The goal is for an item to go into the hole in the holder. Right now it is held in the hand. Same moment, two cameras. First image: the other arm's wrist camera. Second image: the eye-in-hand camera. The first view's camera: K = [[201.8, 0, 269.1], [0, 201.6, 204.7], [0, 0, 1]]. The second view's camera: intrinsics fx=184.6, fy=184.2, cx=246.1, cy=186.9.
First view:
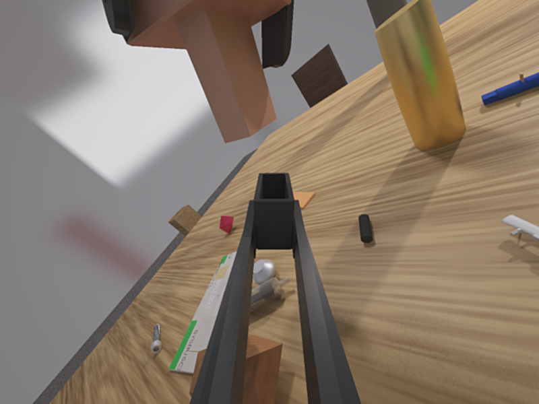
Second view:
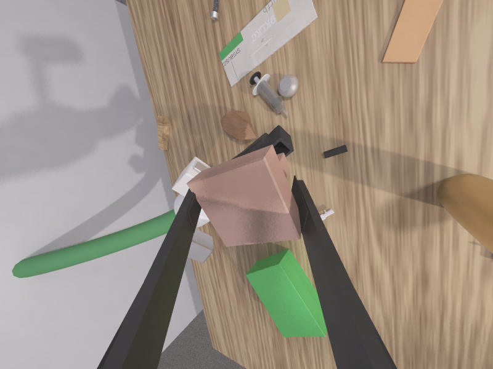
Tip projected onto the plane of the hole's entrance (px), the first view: (256,182)
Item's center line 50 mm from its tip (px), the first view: (215,18)
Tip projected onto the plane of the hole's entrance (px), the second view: (266,149)
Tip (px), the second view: (266,166)
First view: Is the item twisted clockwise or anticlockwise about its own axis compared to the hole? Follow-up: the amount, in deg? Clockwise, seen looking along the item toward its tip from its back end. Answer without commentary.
Clockwise, 20.8 degrees
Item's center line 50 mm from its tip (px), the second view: (250,194)
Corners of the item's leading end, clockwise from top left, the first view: (224,143), (256,124), (277,118), (249,136)
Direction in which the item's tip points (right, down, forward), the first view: [0.30, 0.84, 0.46]
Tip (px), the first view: (253,129)
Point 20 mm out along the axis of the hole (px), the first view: (273,152)
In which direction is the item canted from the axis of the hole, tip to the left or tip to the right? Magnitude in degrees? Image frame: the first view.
Right, 16.8 degrees
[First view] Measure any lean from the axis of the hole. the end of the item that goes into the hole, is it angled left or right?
right
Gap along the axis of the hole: 31.8 mm
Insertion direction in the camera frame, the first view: [0.01, 0.89, 0.46]
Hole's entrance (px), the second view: (271,158)
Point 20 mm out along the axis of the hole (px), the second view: (271,168)
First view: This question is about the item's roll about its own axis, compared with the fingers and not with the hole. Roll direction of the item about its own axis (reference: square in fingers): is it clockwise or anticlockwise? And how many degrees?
Anticlockwise, 26.2 degrees
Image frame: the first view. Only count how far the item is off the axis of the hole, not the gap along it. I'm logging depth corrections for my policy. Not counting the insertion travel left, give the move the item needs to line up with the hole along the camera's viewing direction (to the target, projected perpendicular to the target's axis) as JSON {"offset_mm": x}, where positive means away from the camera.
{"offset_mm": -4.2}
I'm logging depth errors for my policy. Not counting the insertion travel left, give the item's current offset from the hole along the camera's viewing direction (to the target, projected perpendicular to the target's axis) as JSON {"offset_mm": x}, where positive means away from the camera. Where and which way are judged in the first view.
{"offset_mm": 4.2}
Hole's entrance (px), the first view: (273,184)
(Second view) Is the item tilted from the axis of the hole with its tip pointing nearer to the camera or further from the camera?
Further
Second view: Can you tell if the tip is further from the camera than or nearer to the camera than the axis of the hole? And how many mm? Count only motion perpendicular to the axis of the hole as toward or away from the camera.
Nearer, 10.8 mm
